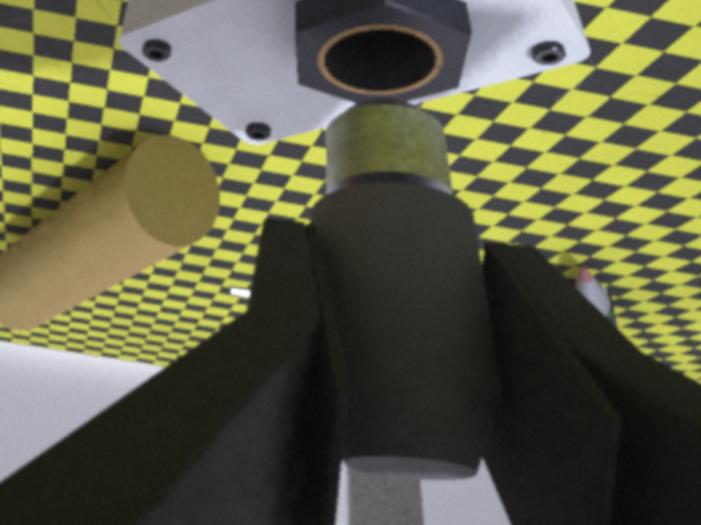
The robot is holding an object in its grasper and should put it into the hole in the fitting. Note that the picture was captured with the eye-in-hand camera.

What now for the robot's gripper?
It's lined up and straight, so slide it straight in.

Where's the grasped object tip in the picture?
[382, 119]

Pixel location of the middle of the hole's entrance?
[379, 61]

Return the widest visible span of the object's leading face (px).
81

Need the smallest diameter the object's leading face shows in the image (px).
40

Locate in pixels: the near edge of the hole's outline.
[377, 28]

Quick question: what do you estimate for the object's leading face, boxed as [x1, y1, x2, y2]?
[342, 98, 424, 138]

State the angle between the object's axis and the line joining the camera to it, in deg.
61

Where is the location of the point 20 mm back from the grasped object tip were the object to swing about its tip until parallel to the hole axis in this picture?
[394, 266]

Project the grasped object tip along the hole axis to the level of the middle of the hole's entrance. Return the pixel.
[378, 61]

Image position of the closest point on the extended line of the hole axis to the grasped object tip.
[383, 119]
